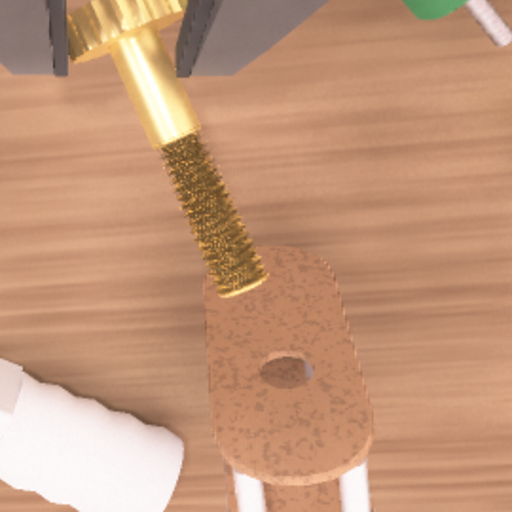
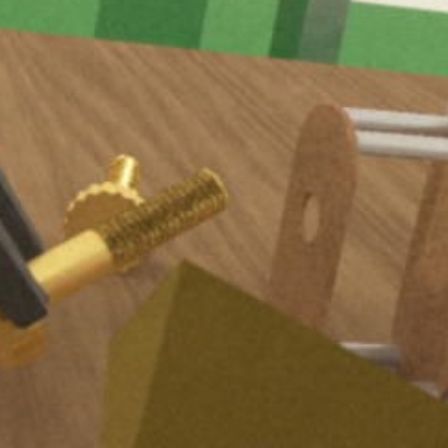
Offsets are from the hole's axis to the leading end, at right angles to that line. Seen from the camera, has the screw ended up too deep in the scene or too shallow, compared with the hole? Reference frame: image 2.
Too shallow
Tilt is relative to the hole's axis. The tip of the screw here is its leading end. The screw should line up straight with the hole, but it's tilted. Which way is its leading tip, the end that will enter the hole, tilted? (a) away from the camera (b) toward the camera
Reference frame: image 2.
a
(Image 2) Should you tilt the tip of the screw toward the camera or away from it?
toward
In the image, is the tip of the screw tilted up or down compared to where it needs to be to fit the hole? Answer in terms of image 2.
up
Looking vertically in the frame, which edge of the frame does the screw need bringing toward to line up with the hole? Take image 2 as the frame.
The bottom edge
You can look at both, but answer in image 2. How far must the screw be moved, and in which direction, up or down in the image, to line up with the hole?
4.7 mm down
